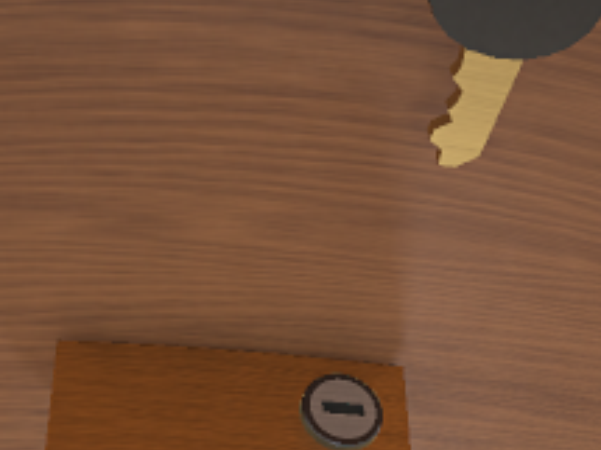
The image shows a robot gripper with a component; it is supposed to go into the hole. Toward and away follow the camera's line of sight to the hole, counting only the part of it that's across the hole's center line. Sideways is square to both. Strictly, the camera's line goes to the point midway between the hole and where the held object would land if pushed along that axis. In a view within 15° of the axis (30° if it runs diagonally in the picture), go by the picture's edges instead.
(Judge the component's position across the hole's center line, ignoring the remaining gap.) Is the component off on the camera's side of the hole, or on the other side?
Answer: the other side
